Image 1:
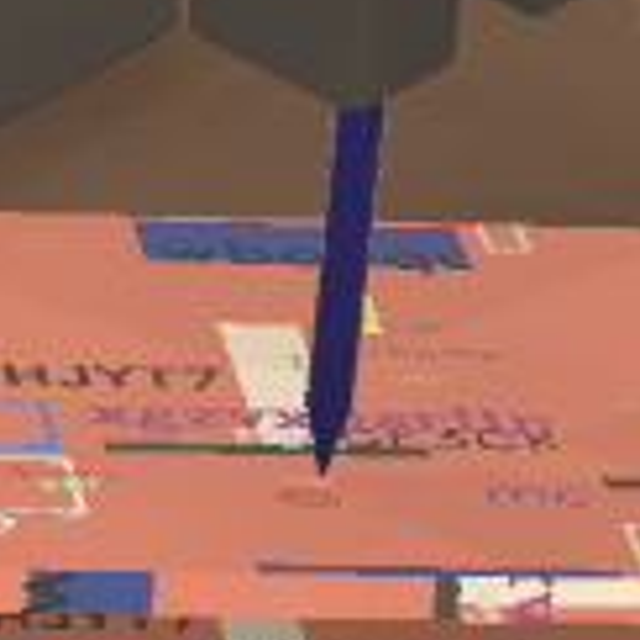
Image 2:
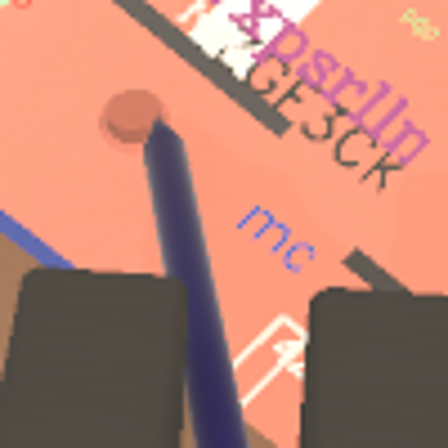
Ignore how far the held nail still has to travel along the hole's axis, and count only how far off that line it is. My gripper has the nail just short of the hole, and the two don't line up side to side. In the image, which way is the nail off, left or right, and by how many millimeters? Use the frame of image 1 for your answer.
Right, 0.7 mm
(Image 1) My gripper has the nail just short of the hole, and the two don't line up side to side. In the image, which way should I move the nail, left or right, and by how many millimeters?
Left, 0.7 mm
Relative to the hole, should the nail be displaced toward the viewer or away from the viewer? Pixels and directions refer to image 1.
Toward the viewer
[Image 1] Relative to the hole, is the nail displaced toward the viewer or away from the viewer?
Away from the viewer
